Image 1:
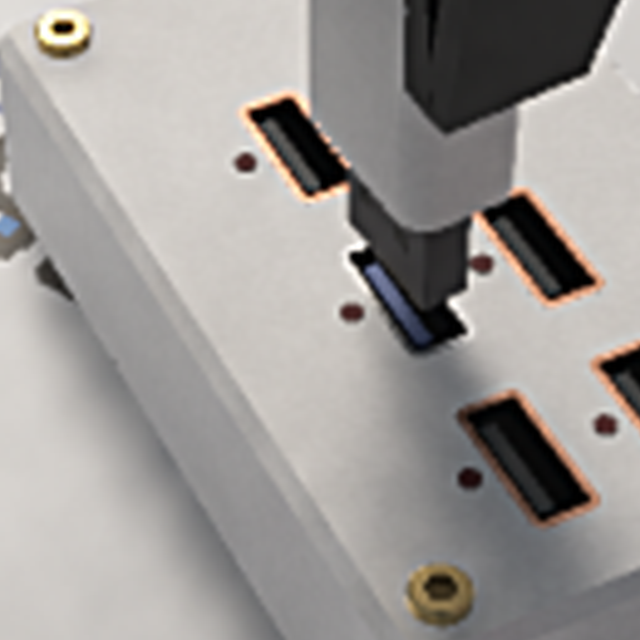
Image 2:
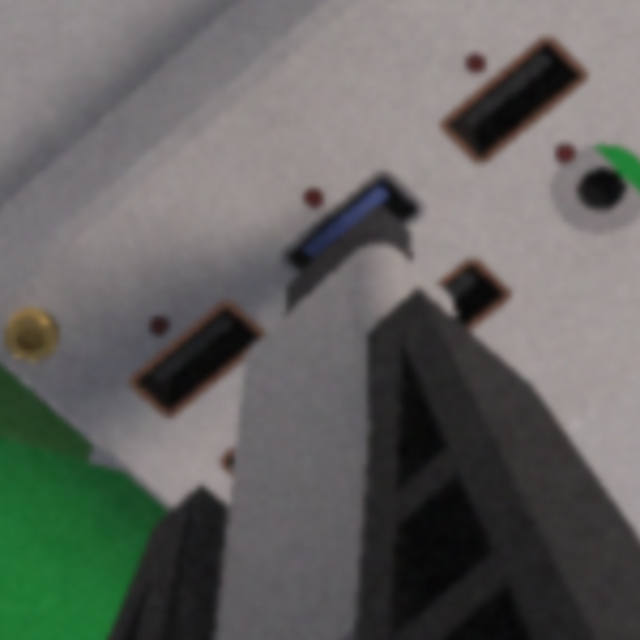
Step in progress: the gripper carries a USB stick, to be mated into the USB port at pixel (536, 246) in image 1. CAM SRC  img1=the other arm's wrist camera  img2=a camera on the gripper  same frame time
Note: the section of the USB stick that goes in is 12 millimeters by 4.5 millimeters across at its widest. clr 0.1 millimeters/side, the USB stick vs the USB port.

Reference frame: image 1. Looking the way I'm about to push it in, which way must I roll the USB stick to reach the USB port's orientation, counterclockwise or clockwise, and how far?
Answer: Clockwise, 3°.
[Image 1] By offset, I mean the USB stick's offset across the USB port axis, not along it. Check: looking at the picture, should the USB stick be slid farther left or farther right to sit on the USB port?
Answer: Farther right
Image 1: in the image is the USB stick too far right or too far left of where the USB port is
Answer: too far left
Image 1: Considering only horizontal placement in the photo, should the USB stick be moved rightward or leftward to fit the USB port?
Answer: It should be moved rightward.
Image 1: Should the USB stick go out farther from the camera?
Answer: Yes
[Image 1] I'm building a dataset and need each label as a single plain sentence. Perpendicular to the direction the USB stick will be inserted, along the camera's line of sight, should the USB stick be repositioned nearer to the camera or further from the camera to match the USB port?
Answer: It should be repositioned further from the camera.
